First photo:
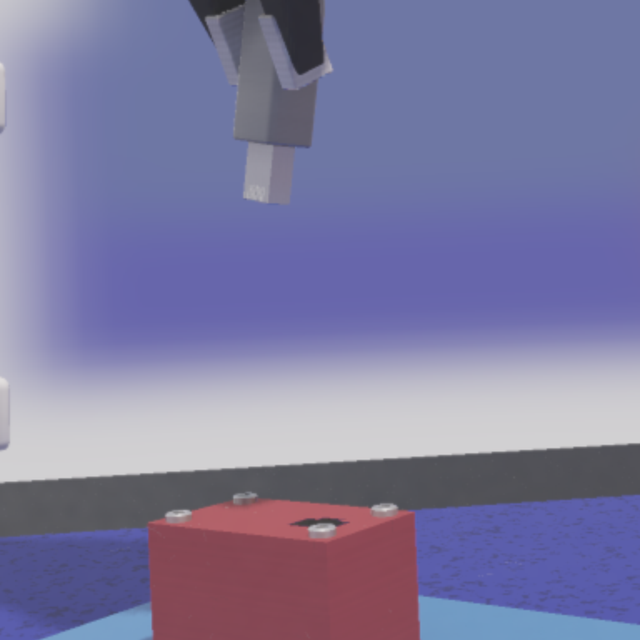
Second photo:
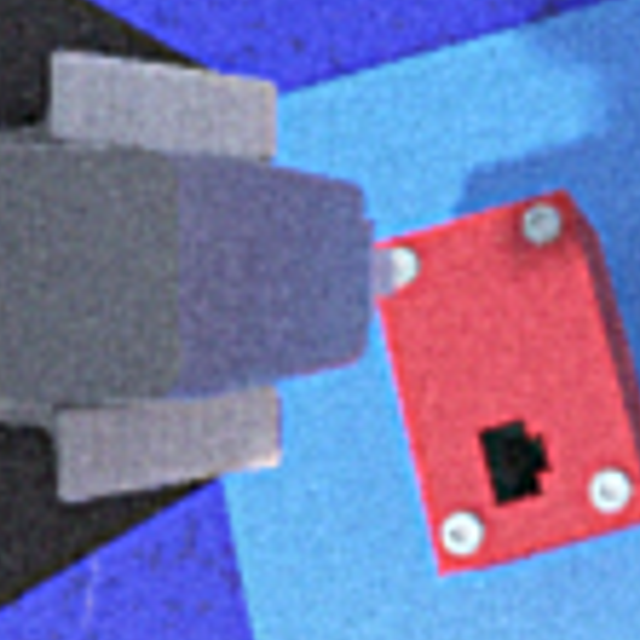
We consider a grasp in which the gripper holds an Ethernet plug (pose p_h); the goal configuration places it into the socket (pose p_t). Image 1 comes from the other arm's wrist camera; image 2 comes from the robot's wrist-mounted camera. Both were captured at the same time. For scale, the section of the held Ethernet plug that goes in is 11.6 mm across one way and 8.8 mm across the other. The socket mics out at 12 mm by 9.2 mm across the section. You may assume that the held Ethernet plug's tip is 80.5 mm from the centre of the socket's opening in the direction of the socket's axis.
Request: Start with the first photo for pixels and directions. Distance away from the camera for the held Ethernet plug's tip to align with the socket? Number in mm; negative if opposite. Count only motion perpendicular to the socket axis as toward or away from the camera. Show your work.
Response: The first photo: tip at (266, 202), socket at (318, 523)
The second photo: tip at (344, 272), socket at (510, 462)
Let g be the gap along the axis, d the offset away from the first photo's camera, and s the offset to the right in the first photo
s ≈ -9.6 mm
In the first photo it looks 81.5 mm out along the axis: 0.98 g + 0.2 d = 81.5
In the second photo it looks -16.0 mm across the axis (down is positive): -0.93 d + 0.38 s = -16.0
Solving: g = 80.5 mm, d = 13.3 mm
Answer: -13.3
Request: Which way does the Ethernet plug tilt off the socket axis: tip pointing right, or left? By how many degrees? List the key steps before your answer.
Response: Tip at (266, 202)
20 mm back along its center line: (273, 124)
If it were straight, that would be at (262, 124)
The difference has a component of 11.1 px right
At about 3.93 px/mm, that's 11.1 / 3.93 = 2.8 mm
Its back end leans asin(2.8 / 20) = 8° that way, so its tip points left
Answer: Left, 8°
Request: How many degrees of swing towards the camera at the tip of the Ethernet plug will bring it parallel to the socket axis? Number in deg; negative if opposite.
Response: +8
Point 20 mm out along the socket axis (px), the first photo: (314, 442)
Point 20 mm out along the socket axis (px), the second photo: (480, 456)
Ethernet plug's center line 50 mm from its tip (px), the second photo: (117, 275)
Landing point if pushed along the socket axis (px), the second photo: (510, 363)
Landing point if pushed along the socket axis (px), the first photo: (279, 515)
